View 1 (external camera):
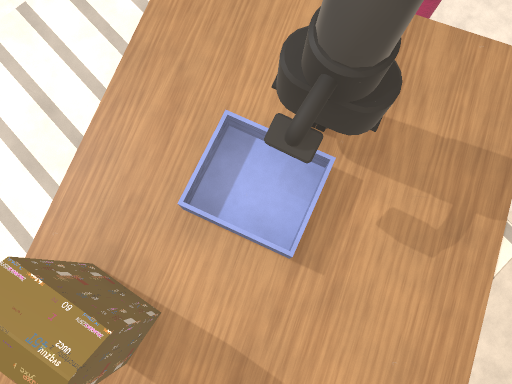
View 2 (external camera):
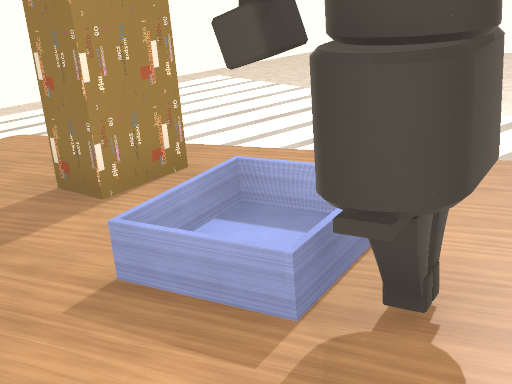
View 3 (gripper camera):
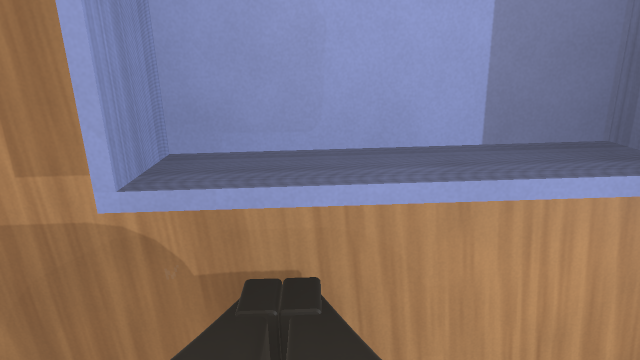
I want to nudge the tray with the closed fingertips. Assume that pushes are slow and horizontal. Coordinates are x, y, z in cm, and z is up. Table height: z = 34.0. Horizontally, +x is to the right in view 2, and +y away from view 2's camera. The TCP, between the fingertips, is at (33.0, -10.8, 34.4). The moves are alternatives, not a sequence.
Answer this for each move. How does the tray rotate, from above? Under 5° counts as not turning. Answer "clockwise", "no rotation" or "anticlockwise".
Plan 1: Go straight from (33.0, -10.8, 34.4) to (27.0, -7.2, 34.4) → clockwise
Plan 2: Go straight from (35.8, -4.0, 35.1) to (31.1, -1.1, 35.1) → anticlockwise
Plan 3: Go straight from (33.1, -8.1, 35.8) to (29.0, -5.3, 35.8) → no rotation
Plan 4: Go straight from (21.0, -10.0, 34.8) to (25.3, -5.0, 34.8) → no rotation
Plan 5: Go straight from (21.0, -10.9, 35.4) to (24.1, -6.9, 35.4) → no rotation
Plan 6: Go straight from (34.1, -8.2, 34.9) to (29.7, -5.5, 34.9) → no rotation
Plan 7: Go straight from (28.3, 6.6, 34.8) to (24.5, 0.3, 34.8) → anticlockwise
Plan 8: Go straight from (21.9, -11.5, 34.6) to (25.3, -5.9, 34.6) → no rotation
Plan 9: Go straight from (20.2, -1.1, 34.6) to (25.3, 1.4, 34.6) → clockwise
